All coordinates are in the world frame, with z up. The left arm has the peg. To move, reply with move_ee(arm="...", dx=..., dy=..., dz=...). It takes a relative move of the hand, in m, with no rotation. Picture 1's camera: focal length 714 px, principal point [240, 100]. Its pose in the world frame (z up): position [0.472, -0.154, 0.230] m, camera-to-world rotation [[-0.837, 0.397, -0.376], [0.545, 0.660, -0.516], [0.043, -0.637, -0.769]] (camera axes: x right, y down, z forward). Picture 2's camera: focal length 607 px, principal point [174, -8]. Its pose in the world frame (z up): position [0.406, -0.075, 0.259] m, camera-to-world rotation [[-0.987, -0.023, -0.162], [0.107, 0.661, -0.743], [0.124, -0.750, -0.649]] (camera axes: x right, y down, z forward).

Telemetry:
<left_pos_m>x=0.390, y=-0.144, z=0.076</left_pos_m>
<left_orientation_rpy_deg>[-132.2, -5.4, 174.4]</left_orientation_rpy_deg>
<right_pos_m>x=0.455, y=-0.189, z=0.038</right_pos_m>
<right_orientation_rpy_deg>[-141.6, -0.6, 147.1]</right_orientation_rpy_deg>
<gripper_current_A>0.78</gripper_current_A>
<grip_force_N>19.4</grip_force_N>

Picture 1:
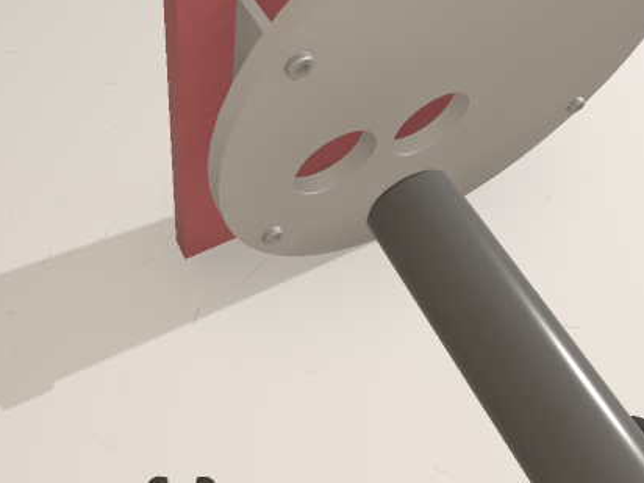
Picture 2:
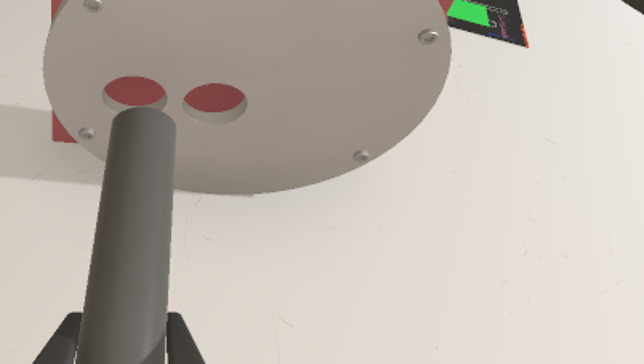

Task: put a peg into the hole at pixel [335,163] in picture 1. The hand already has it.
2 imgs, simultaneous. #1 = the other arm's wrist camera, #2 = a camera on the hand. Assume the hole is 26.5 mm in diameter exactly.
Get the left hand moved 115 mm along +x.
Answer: move_ee(arm="left", dx=0.115, dy=0.000, dz=0.000)
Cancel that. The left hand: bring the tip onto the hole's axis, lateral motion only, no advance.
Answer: move_ee(arm="left", dx=0.004, dy=0.000, dz=-0.014)
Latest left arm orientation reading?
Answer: [-132.2, -5.4, 174.4]
